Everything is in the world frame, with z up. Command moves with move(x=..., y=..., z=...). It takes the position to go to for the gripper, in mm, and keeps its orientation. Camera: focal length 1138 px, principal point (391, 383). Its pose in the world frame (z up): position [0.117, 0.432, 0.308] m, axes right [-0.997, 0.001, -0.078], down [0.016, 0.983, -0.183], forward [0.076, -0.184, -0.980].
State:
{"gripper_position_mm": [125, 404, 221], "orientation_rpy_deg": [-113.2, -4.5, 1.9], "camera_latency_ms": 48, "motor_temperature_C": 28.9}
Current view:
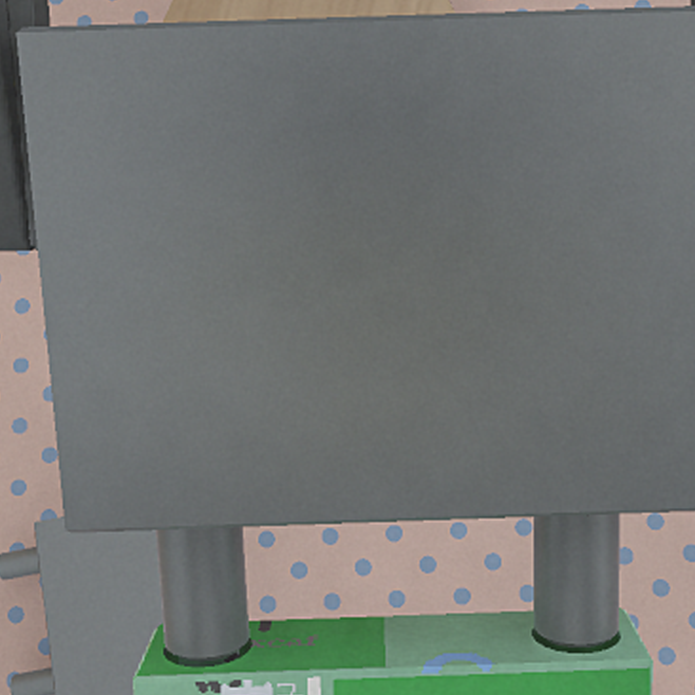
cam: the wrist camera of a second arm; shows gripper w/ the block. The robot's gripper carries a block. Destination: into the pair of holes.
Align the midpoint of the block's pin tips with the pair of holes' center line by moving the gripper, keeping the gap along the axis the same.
move(x=125, y=404, z=221)

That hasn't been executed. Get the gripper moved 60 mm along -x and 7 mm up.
move(x=65, y=404, z=228)

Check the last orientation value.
[-113.2, -4.5, 1.9]
